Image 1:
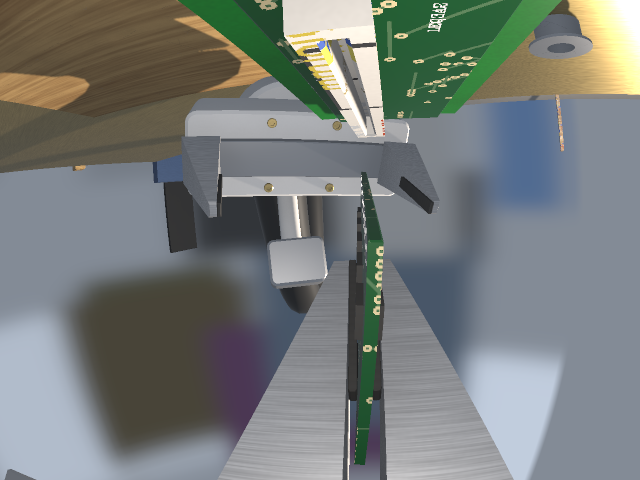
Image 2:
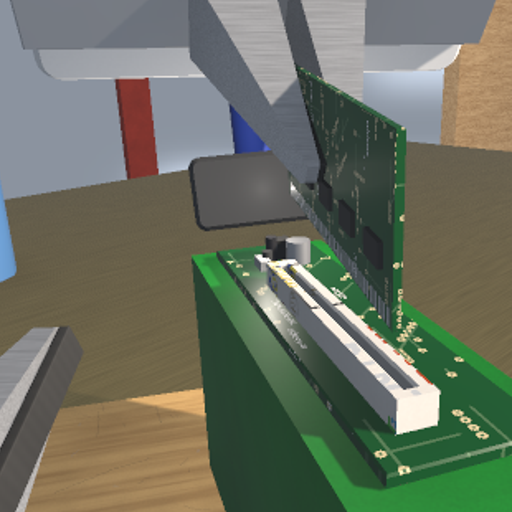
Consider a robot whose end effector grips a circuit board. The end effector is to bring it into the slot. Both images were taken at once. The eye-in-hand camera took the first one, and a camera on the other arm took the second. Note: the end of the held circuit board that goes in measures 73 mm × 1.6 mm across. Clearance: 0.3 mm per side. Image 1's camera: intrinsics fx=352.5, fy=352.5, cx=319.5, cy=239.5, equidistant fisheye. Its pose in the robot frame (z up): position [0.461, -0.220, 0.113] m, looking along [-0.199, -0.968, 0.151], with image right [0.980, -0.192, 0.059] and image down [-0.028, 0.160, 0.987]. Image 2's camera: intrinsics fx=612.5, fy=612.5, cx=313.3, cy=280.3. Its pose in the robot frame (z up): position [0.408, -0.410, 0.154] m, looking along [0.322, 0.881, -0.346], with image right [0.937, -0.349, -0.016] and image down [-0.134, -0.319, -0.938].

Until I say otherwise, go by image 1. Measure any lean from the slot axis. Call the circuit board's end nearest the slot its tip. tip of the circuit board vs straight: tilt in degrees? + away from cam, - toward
-7°

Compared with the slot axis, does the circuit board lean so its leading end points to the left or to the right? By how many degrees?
4° right

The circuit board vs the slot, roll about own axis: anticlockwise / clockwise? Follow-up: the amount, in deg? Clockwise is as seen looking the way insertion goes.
5° clockwise
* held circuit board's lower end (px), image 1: (366, 188)
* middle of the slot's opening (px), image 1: (361, 111)
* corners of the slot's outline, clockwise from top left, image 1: (323, 46), (345, 43), (374, 135), (367, 135)
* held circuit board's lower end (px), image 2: (332, 246)
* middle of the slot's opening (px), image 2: (332, 311)
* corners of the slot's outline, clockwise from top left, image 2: (280, 265), (288, 264), (413, 383), (402, 385)
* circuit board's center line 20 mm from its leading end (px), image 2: (329, 158)
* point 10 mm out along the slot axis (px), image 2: (331, 270)
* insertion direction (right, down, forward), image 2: [0.02, 0.94, 0.35]
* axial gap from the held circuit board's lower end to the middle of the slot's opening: 16 mm
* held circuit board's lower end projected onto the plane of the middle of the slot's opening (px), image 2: (332, 311)
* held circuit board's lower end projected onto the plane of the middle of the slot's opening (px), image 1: (362, 112)
